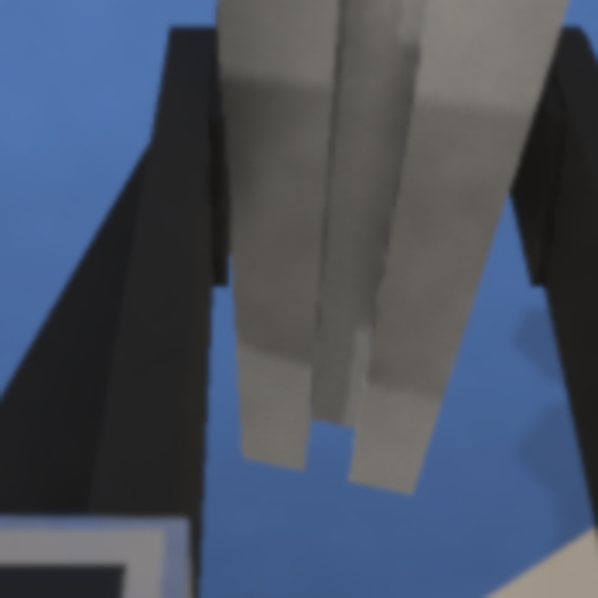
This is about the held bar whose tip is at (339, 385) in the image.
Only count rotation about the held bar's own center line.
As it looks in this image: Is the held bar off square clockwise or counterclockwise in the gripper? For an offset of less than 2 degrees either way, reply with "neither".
clockwise
